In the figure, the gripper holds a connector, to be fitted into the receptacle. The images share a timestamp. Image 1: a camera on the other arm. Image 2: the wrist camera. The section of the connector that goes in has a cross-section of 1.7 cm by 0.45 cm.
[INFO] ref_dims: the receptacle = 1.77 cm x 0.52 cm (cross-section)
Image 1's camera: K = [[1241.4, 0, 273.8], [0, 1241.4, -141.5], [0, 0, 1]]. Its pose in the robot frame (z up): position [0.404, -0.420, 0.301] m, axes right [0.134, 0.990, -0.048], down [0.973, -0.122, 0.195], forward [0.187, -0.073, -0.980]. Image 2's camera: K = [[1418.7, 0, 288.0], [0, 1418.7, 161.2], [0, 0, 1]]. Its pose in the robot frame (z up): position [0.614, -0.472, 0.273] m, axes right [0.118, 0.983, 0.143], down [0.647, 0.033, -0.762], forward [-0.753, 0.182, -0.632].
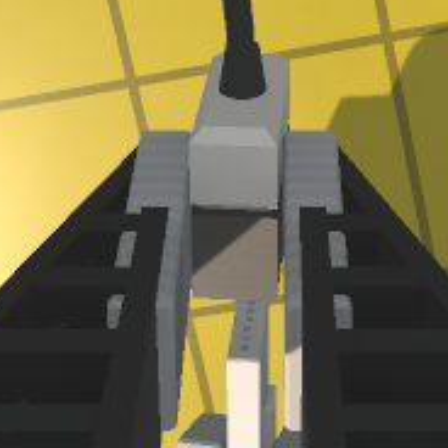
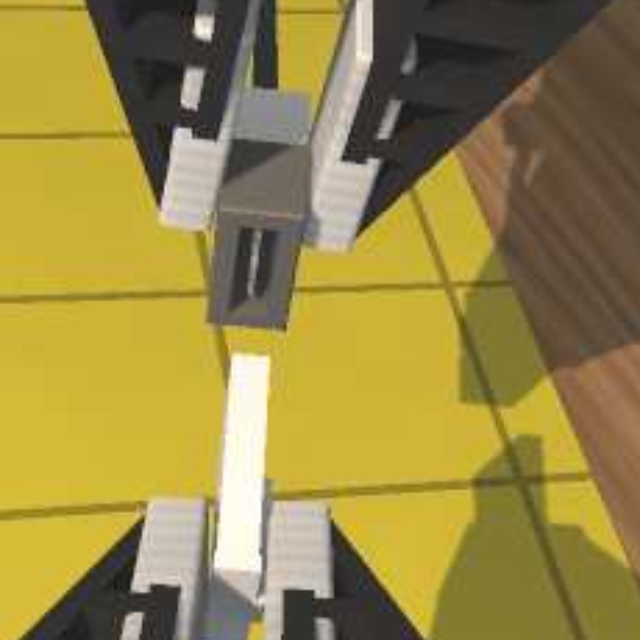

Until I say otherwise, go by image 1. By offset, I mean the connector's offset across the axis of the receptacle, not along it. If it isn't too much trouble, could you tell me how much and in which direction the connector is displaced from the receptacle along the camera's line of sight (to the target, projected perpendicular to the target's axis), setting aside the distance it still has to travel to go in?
4.8 mm away from the camera

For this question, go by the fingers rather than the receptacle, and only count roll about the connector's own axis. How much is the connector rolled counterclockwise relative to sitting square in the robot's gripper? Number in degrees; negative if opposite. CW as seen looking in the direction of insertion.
-5

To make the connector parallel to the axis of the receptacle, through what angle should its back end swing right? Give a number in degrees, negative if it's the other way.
0

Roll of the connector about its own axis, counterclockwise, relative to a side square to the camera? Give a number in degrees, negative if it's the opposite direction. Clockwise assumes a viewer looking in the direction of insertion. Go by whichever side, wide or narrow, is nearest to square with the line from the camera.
6

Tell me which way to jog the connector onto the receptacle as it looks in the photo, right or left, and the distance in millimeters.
Left, 0.7 millimeters
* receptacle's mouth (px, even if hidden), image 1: [243, 247]
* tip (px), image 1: [249, 319]
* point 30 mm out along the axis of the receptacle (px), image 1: [245, 428]
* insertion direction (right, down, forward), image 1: [0.00, -0.95, -0.30]
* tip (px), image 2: [245, 394]
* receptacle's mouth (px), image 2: [253, 273]
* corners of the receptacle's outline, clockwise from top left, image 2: [239, 226], [280, 230], [266, 317], [228, 314]
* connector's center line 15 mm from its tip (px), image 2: [237, 501]
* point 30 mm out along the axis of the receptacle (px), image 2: [239, 476]
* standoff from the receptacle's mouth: 15.3 mm
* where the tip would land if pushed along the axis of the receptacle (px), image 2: [251, 297]
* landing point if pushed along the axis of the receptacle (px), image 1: [248, 226]
